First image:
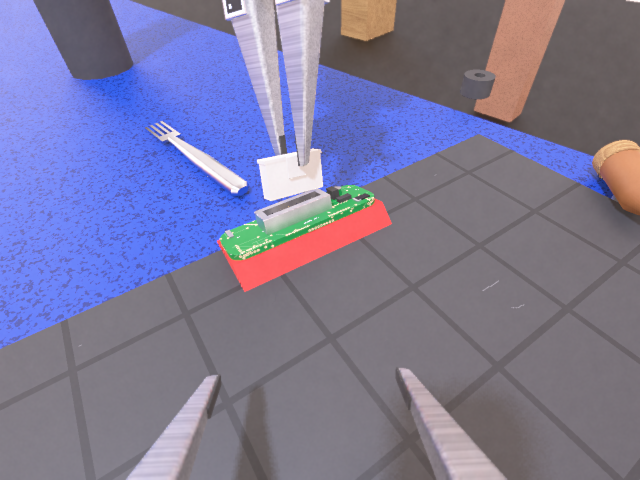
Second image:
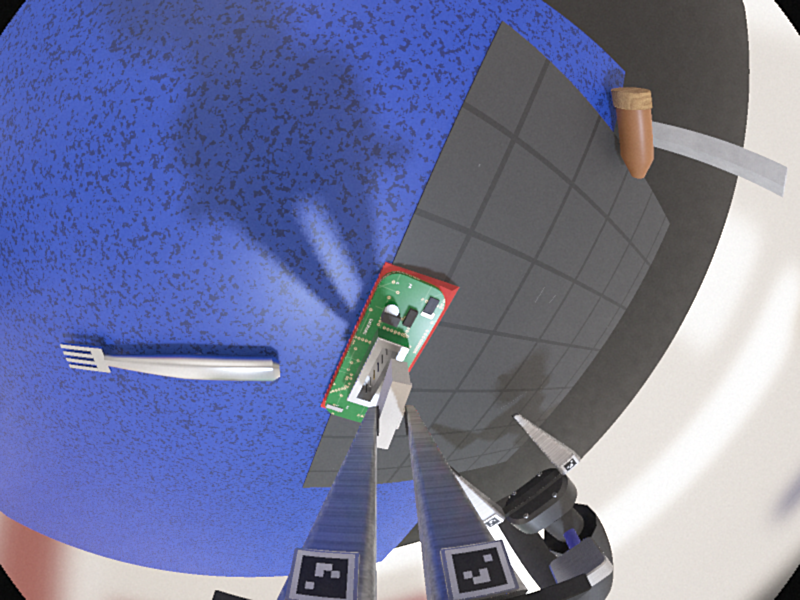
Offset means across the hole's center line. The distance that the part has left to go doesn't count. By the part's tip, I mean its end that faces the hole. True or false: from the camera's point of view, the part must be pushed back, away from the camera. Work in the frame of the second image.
False

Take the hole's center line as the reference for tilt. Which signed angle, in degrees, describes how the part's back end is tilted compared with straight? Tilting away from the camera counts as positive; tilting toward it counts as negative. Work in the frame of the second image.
-9.3°

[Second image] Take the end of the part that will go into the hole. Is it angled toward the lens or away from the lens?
Away from the lens

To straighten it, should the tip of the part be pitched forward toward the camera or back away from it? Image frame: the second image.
The tip should be pitched forward toward the camera.

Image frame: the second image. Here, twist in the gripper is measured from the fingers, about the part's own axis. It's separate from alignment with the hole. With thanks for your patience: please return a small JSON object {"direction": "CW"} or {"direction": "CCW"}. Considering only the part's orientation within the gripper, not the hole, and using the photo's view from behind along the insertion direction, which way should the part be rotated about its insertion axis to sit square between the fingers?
{"direction": "CCW"}

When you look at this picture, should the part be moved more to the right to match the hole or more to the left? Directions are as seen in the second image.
left

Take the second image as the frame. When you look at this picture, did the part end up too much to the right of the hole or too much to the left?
right

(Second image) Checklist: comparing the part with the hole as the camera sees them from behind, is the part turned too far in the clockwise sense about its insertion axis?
No

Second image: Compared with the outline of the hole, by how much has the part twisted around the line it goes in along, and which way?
Anticlockwise, 8.0°.

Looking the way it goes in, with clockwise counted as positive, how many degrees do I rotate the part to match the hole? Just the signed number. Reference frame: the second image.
+8.0
